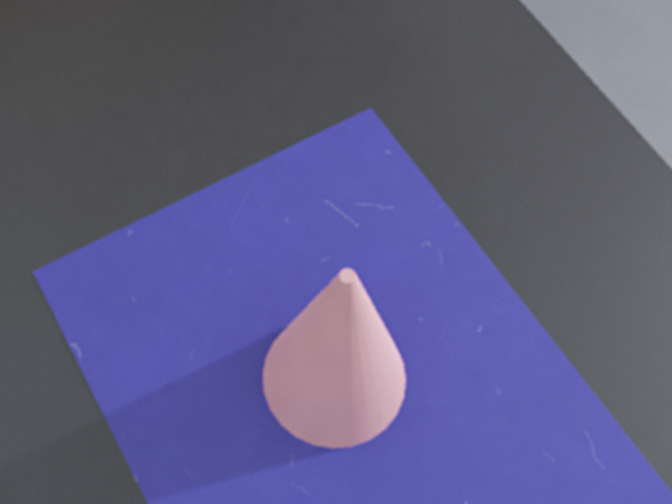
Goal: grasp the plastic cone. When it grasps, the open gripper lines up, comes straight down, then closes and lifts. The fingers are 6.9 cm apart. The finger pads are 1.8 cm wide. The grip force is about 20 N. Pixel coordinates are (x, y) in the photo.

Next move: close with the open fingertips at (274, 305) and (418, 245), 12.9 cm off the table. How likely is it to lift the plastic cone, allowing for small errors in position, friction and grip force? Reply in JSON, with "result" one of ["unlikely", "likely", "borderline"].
{"result": "borderline"}
